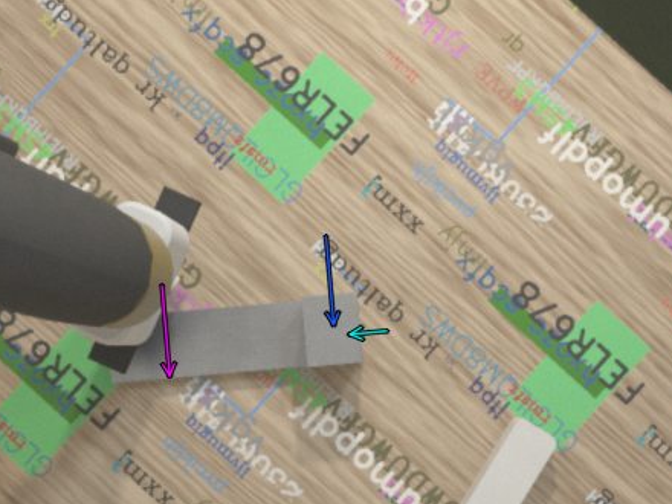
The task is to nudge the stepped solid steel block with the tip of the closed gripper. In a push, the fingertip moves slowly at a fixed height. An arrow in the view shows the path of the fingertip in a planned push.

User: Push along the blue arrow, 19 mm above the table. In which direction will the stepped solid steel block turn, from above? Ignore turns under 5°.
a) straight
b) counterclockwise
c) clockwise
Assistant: c
